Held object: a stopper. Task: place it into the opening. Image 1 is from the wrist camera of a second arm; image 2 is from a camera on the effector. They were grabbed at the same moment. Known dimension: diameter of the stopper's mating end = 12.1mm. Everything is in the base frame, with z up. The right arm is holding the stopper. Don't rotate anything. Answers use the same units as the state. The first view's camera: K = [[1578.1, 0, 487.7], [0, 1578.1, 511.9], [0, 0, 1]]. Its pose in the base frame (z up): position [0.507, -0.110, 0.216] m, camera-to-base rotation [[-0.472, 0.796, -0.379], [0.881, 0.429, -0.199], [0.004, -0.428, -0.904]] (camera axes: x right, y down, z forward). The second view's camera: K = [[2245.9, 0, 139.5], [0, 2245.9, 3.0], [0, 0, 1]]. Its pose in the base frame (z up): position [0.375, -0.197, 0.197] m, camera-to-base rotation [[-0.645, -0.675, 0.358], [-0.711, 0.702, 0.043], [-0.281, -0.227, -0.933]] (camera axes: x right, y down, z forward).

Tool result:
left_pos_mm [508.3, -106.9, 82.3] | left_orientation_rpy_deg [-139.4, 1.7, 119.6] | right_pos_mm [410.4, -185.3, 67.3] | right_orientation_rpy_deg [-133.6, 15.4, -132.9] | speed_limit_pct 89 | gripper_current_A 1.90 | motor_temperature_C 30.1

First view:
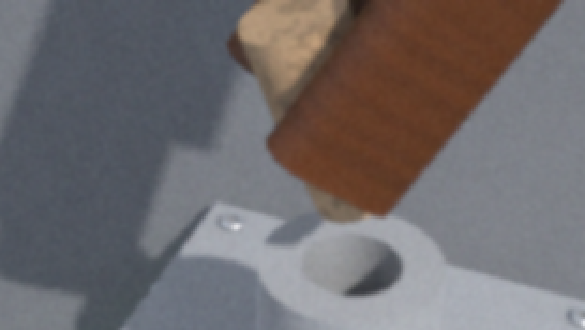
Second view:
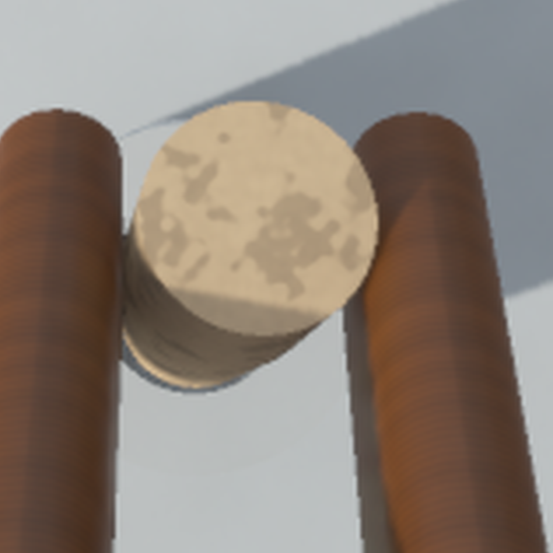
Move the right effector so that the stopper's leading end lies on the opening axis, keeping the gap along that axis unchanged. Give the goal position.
[410.4, -185.3, 67.3]
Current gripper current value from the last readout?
1.90 A
